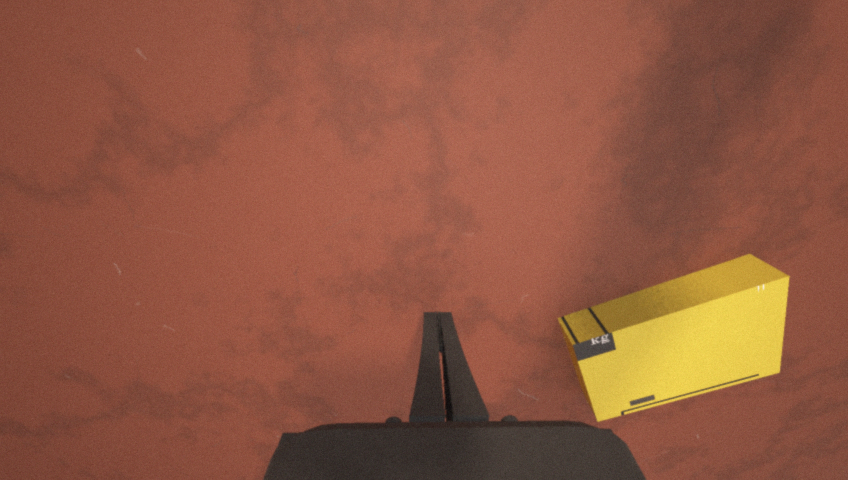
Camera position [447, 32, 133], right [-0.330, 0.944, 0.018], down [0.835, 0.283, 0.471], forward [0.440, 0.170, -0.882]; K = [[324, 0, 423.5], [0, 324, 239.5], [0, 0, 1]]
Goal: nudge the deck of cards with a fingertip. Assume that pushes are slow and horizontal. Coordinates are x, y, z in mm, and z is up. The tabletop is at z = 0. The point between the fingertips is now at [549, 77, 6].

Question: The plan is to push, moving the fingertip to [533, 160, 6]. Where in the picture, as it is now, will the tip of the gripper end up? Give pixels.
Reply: [593, 331]

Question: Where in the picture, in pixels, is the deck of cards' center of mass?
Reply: [667, 345]

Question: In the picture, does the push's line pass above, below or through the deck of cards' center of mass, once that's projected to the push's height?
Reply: Through it

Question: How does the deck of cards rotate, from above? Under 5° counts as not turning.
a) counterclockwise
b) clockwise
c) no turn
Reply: c

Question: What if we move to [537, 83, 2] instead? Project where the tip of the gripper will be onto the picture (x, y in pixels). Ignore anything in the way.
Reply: [455, 295]

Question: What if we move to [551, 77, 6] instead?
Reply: [435, 318]

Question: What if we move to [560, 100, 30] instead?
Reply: [476, 378]

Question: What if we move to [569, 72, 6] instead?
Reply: [414, 339]

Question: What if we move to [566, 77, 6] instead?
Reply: [426, 338]
